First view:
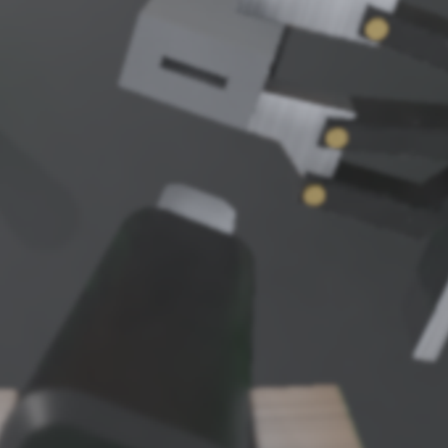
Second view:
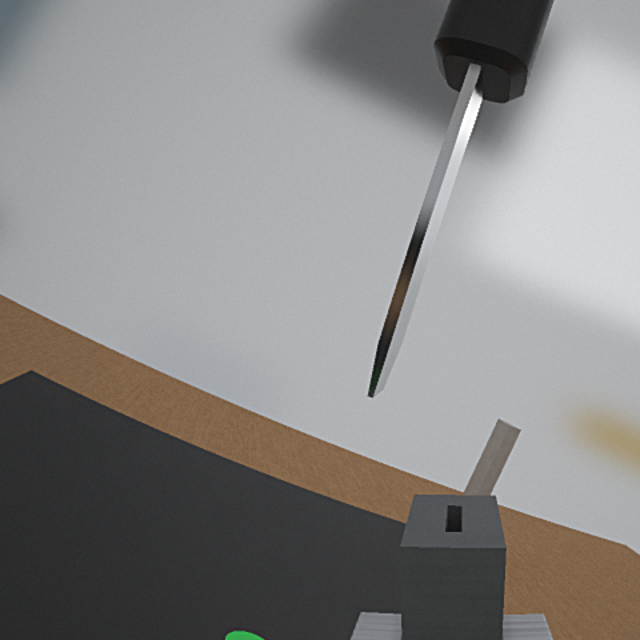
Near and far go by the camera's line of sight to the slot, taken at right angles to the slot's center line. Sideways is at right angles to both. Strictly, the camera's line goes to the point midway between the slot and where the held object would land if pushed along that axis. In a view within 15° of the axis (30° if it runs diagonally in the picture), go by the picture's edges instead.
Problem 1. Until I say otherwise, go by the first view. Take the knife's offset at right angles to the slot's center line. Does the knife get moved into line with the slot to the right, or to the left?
left
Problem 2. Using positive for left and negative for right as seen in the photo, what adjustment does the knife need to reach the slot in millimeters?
+11 mm
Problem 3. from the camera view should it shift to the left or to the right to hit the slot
to the left
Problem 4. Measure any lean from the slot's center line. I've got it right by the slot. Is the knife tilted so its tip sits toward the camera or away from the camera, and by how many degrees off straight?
Tip away from the camera, 18°
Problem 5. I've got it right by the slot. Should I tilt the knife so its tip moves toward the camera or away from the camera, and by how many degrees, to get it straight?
Tip toward the camera, 18°
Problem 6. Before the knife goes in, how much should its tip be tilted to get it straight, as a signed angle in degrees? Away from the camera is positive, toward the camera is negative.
-18°
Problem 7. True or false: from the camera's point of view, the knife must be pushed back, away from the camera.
False
